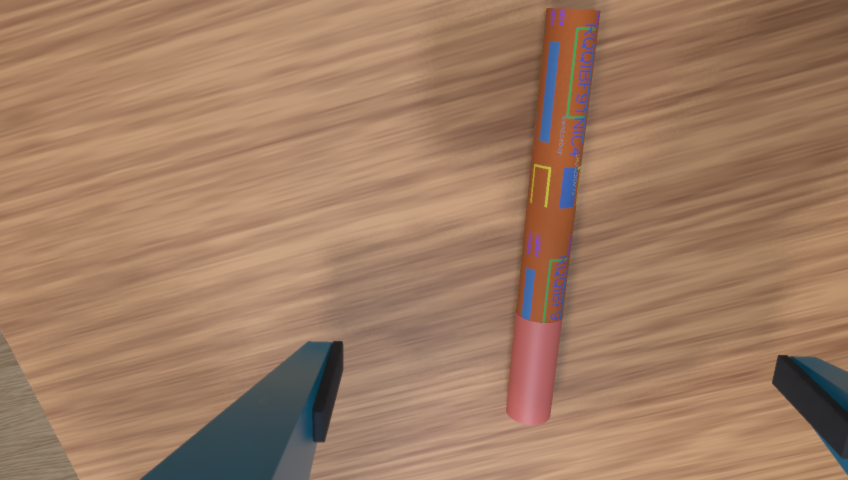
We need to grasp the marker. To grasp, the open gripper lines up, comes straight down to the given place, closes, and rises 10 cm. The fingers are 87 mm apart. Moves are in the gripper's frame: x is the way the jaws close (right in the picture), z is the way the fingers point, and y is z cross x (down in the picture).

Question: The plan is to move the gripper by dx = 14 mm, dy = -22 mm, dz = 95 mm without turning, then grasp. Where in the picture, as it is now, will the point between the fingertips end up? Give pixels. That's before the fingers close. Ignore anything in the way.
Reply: (555, 161)

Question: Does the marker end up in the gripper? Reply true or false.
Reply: true
